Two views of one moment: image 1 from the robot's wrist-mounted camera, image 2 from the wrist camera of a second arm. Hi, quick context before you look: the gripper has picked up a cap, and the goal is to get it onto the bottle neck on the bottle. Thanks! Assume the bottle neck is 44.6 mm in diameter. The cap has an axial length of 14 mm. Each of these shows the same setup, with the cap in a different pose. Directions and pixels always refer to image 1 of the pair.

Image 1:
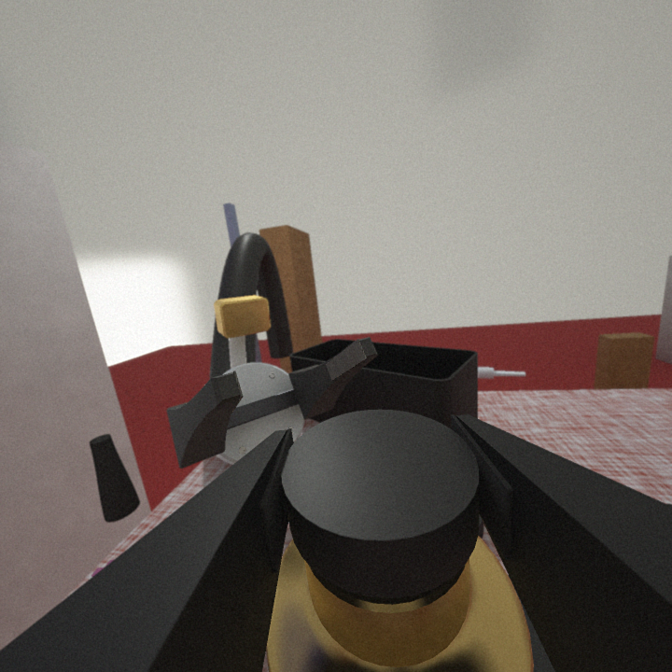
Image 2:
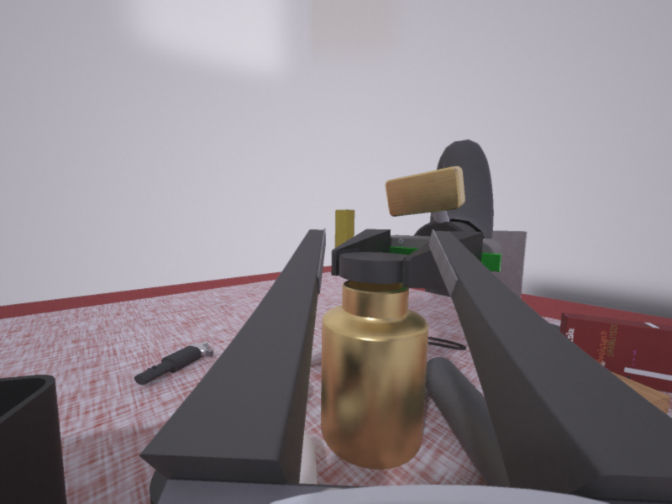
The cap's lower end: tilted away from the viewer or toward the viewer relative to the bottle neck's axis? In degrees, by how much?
0.0 degrees
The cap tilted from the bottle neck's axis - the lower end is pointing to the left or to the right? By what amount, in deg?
0.0 degrees
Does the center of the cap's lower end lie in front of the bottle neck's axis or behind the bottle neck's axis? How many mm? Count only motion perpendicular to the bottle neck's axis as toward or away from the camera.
0.0 mm
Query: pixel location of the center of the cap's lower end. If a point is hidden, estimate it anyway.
x=378, y=497
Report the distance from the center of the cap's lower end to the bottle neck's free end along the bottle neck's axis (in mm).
5.8

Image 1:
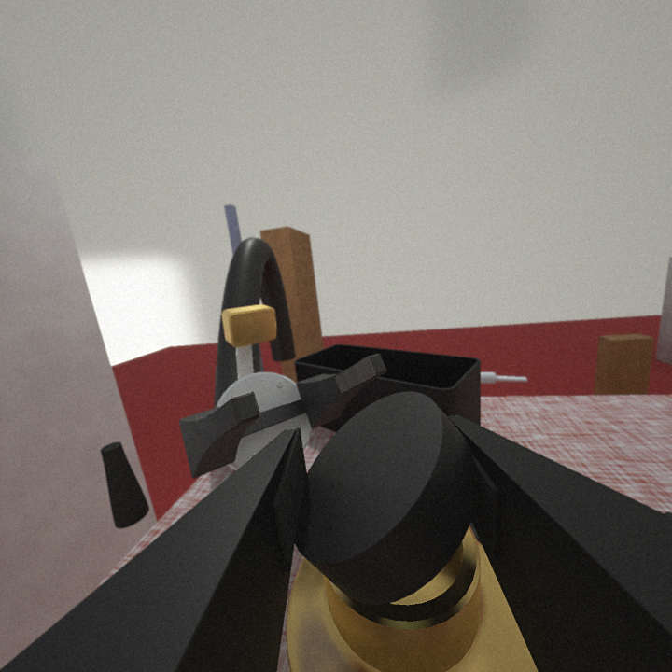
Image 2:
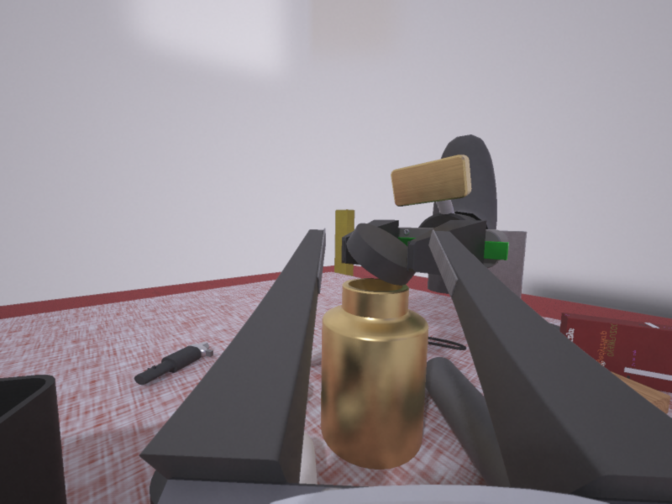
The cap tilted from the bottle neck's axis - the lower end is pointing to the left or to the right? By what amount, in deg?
34.6 degrees right
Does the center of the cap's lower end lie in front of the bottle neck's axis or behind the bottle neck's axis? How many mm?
2.6 mm in front
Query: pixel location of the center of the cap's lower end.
x=393, y=492
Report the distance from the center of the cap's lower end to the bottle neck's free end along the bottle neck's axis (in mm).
16.1

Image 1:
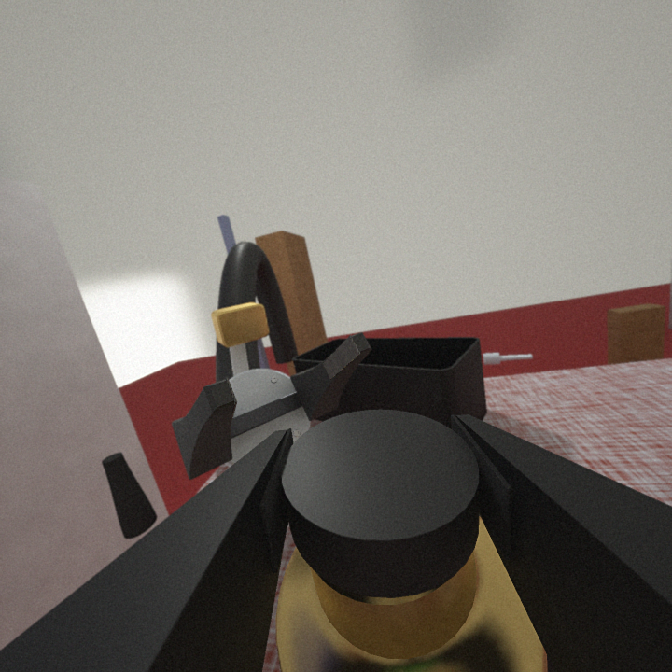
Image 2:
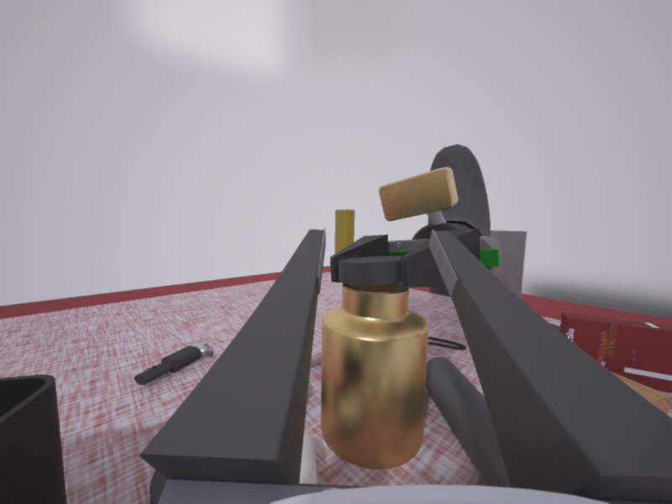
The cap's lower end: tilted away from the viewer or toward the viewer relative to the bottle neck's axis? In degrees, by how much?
0.2 degrees away
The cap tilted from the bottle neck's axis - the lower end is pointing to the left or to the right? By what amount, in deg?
5.5 degrees left
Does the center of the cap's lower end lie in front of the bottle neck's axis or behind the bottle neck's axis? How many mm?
0.0 mm
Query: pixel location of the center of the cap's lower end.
x=378, y=497
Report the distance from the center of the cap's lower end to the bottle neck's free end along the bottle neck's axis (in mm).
3.7

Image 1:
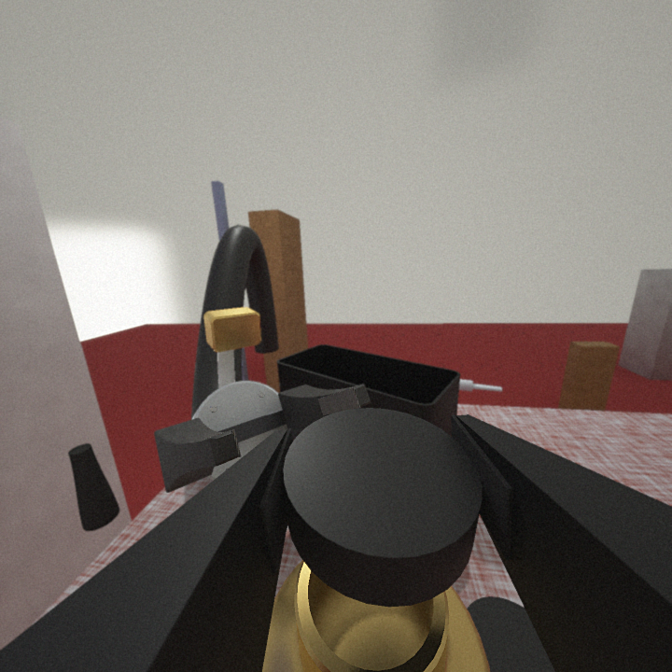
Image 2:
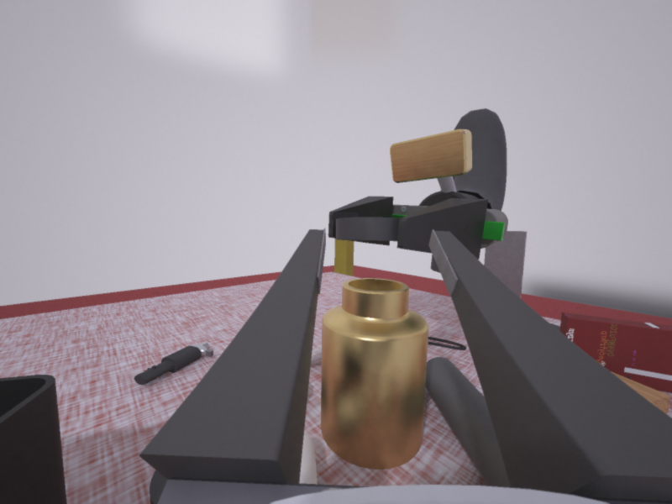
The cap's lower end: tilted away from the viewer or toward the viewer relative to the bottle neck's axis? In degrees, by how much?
2.3 degrees away
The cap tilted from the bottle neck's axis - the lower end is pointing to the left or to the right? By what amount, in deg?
1.9 degrees left
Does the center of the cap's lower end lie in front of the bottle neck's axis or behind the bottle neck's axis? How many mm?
1.8 mm behind
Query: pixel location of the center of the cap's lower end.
x=376, y=499
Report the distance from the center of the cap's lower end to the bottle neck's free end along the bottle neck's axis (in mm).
29.6

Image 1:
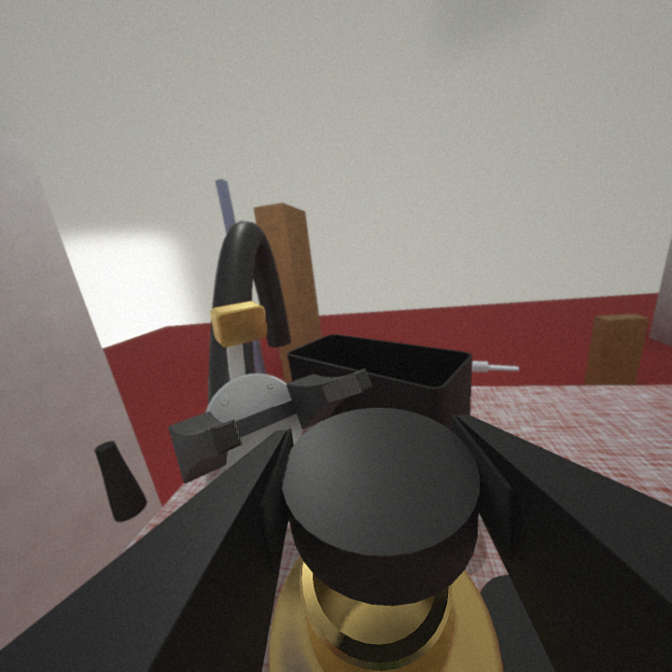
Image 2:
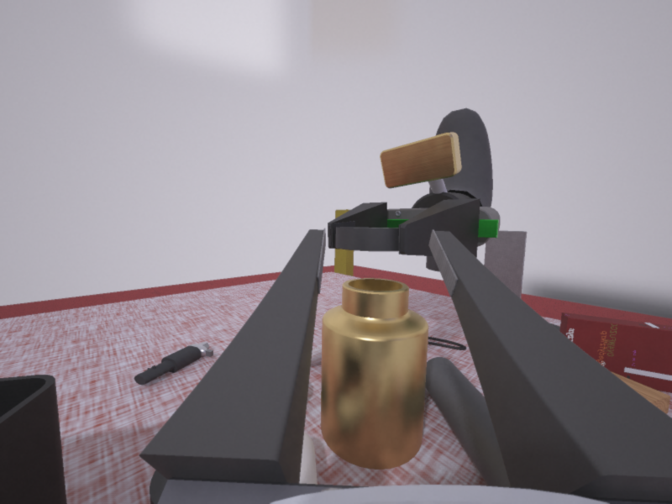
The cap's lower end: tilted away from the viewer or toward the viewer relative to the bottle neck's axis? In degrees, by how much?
0.0 degrees
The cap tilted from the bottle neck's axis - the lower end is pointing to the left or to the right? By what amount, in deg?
0.0 degrees
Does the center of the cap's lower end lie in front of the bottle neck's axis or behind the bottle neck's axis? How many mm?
0.0 mm
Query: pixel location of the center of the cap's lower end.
x=378, y=499
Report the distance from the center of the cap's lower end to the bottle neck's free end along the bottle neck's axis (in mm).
24.5

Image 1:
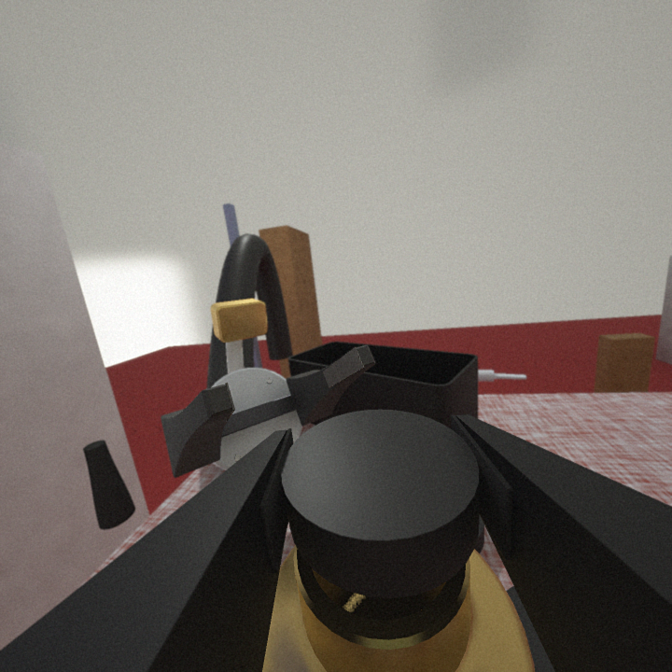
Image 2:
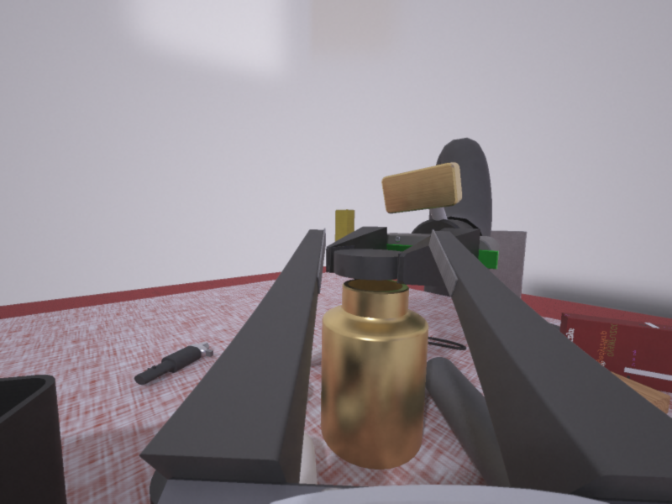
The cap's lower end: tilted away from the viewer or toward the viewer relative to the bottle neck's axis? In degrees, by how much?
0.0 degrees
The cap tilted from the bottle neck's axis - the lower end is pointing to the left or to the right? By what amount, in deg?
0.0 degrees
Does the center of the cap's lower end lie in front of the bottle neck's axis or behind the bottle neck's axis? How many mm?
4.2 mm behind
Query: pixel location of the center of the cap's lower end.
x=378, y=497
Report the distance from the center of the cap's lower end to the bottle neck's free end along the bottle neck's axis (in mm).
8.3
